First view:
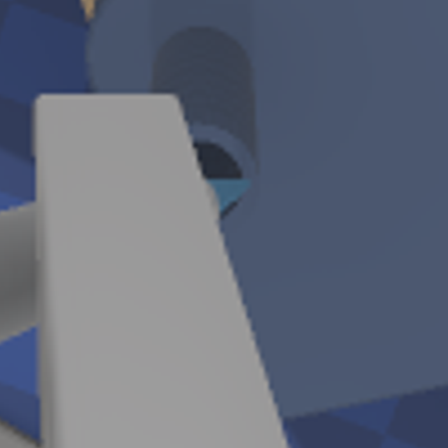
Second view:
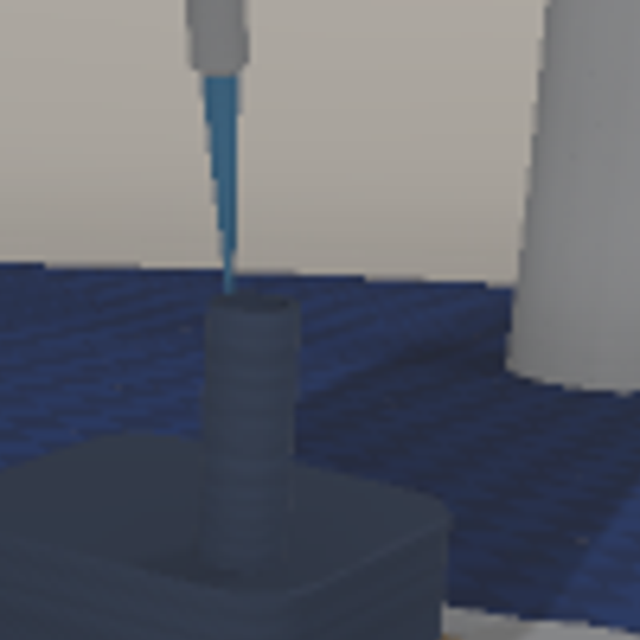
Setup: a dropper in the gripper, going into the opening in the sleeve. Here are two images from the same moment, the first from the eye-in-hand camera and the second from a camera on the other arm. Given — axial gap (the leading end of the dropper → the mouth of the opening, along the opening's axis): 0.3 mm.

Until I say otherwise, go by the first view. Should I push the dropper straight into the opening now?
Not yet. Tilt the dropper's tail end 11 deg to the right and 16 deg away from the viewer, pivoting on its tip. Move the dropper 4.8 mm to the left. Then guide it straight in.
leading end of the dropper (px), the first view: (245, 183)
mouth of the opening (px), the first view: (200, 181)
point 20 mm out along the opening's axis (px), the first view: (199, 257)
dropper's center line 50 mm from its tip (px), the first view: (138, 223)
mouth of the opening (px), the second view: (254, 302)
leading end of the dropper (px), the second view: (230, 293)
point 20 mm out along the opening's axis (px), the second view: (262, 153)
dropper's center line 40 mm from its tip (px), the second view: (217, 21)
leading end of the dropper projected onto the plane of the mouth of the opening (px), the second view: (230, 295)
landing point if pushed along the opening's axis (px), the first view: (245, 182)

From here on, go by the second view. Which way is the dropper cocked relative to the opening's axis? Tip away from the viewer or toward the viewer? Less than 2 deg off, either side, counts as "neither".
away

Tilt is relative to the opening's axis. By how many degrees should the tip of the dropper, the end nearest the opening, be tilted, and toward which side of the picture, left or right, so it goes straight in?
5° to the left

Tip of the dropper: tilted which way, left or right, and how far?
5° to the right
